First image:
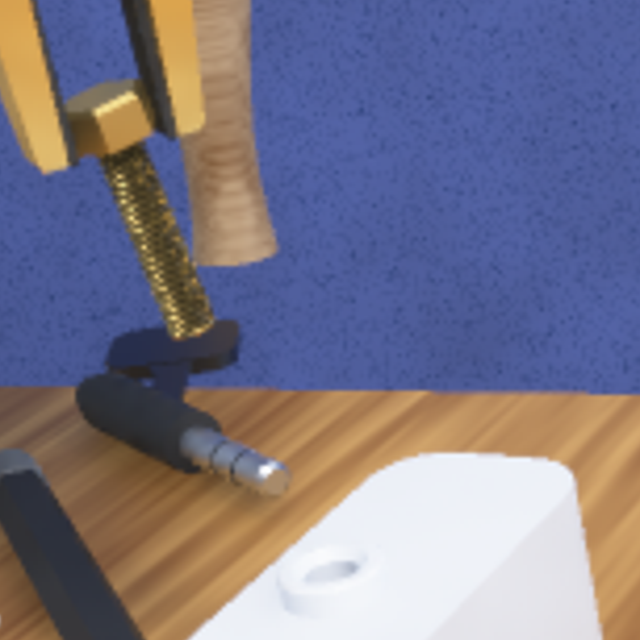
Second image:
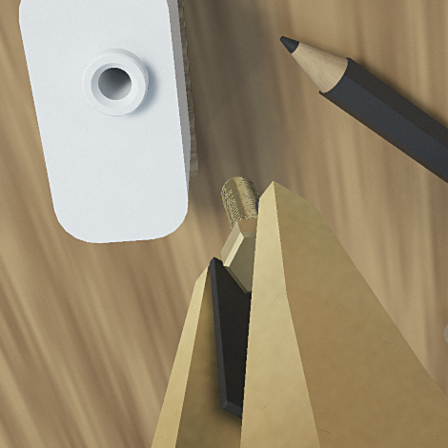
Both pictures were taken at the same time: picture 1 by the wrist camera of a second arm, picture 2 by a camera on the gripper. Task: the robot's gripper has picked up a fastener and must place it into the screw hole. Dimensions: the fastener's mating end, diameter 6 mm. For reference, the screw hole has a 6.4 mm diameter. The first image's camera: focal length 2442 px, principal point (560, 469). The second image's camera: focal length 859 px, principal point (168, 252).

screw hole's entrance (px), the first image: (329, 564)
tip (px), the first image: (193, 327)
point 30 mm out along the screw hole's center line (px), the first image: (274, 323)
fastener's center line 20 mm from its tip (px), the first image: (131, 175)
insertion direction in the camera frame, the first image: [0.16, 0.89, 0.43]
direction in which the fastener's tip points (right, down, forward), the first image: [0.28, 0.84, 0.46]
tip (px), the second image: (238, 192)
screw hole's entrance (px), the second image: (114, 86)
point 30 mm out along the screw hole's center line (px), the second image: (96, 147)
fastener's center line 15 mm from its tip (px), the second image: (249, 223)
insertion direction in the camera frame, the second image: [0.04, -0.49, 0.87]
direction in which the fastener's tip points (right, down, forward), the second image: [-0.04, -0.39, 0.92]
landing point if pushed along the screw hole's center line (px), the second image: (234, 141)
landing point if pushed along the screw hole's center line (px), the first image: (235, 497)
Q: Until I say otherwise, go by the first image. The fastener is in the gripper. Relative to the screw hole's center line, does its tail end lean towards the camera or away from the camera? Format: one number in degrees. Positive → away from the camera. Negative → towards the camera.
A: -2
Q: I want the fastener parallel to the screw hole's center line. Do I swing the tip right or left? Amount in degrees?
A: 8° left
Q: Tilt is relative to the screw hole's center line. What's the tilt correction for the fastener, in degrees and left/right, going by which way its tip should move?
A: 8° left
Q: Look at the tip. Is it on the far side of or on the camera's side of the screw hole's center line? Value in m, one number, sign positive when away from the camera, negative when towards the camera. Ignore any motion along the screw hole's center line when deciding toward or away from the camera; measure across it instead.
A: 0.0238
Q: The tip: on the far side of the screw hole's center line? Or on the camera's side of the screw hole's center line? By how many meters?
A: 0.0238 m to the far side
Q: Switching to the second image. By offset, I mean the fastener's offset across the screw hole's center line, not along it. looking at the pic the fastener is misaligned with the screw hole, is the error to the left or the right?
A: to the right
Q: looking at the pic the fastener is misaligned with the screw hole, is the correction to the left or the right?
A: to the left
